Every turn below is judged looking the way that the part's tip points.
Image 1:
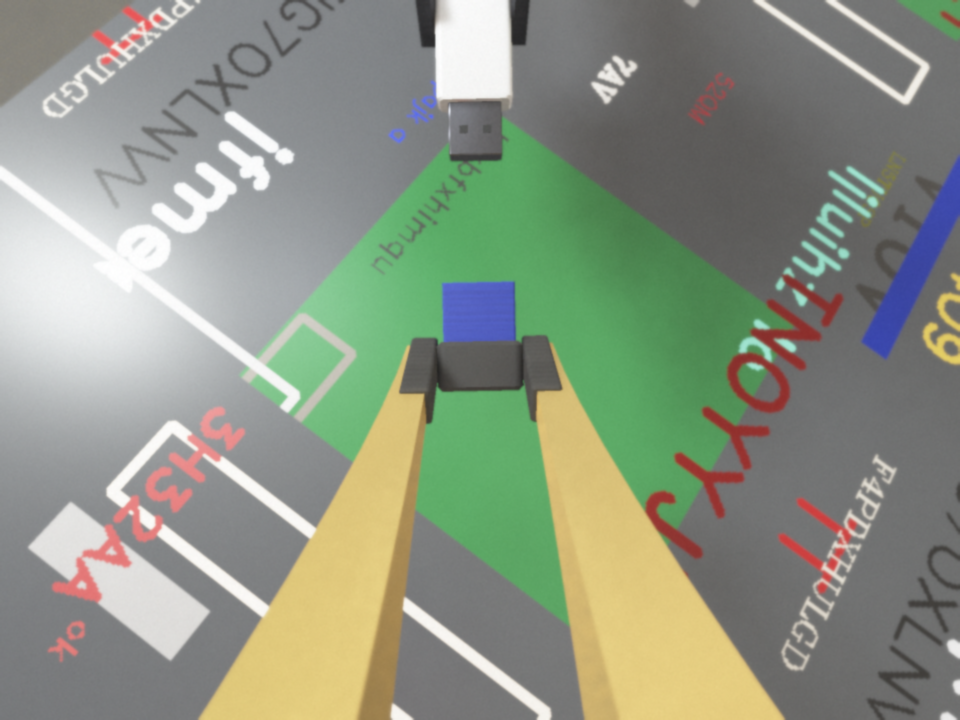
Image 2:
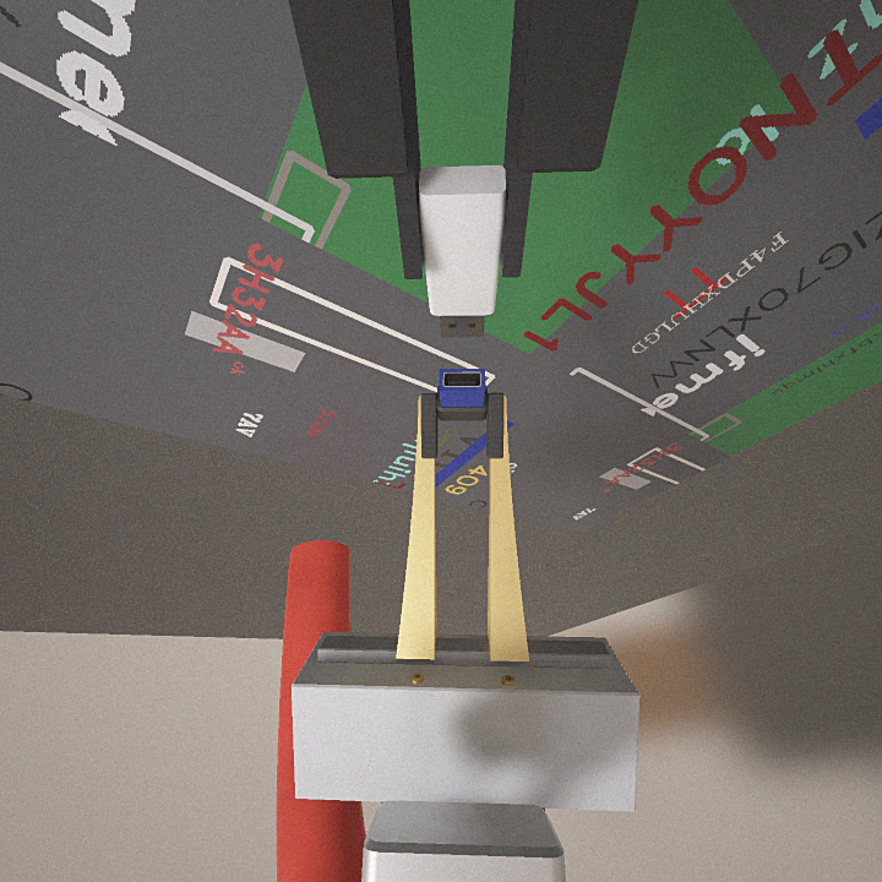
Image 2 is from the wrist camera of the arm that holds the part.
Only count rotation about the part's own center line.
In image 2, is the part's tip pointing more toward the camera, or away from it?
away
